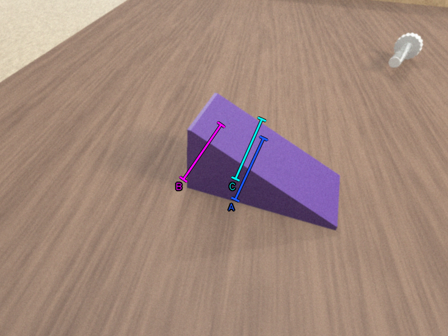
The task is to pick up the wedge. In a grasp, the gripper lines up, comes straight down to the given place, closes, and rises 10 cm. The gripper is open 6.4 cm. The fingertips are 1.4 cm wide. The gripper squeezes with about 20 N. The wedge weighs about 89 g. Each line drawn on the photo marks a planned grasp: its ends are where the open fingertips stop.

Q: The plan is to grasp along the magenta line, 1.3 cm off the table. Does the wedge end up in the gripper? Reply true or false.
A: true
